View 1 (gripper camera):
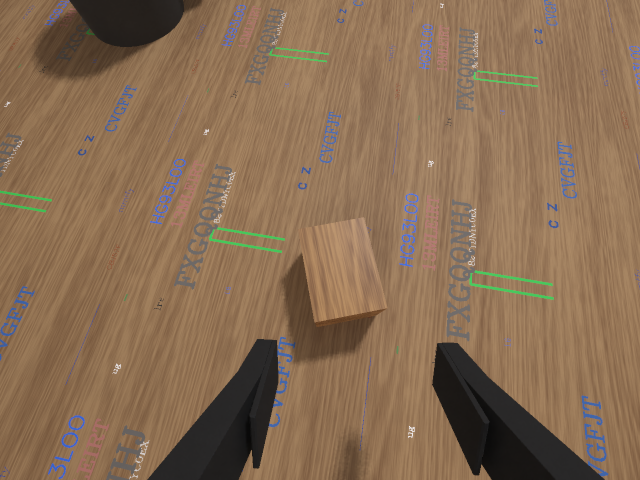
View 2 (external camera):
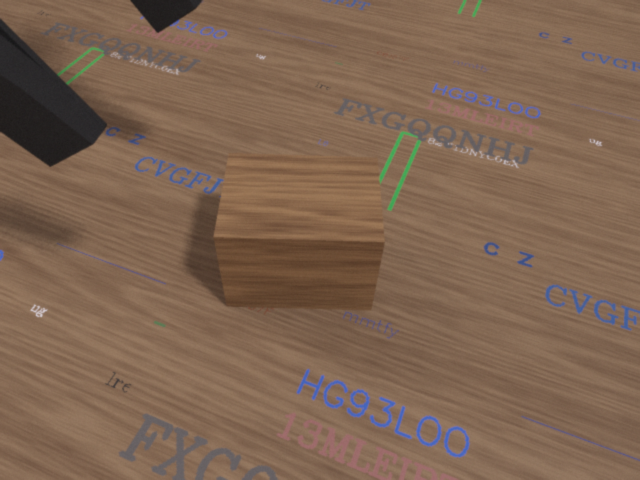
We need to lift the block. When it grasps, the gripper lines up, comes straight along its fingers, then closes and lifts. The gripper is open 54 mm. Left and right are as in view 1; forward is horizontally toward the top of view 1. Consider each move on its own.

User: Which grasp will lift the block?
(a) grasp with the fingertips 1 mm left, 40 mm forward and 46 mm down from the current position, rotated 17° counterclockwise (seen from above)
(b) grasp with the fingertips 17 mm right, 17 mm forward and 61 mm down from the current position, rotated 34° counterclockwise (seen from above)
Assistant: (a)
